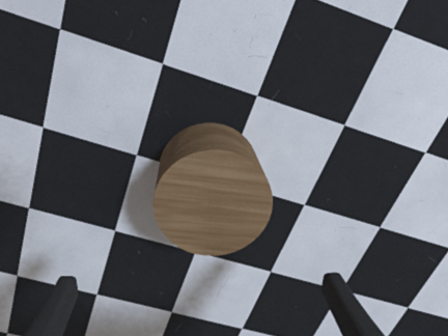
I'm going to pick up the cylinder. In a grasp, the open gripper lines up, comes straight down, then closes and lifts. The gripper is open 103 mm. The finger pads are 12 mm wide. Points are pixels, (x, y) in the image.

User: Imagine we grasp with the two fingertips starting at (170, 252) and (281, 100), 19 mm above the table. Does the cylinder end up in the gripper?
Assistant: Yes
